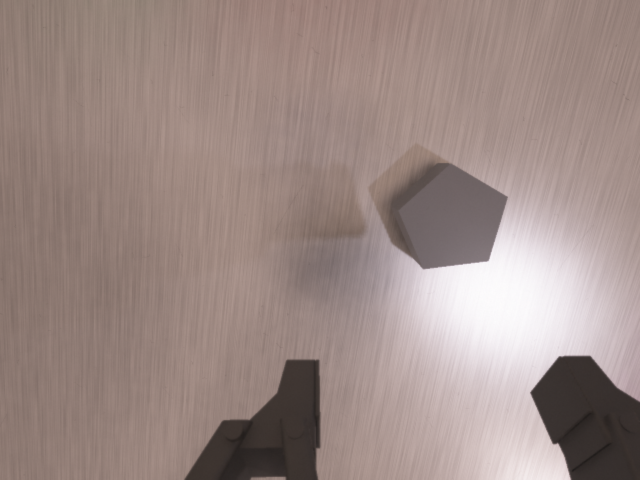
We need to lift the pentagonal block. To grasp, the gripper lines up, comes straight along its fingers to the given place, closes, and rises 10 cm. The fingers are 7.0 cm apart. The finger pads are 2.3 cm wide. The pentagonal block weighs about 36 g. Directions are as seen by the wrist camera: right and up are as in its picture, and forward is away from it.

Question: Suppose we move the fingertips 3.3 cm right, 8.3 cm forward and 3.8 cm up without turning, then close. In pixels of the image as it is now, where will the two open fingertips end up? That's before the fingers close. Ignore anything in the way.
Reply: (381, 248) and (512, 247)

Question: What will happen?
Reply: It's held firmly, and lifts cleanly.

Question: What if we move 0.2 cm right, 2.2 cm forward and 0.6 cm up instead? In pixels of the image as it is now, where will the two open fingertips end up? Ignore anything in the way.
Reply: (324, 341) and (511, 338)

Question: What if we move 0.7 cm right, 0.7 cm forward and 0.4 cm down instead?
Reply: (339, 383) and (550, 380)

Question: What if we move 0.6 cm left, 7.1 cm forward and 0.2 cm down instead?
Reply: (306, 330) and (445, 328)

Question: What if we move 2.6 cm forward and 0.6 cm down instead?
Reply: (320, 368) and (502, 365)

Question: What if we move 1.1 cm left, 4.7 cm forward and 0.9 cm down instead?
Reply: (293, 358) and (453, 356)

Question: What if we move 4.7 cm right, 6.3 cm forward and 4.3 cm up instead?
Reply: (417, 241) and (562, 239)

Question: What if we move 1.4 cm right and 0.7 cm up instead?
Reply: (365, 357) and (588, 354)

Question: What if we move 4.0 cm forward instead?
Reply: (319, 343) and (486, 340)
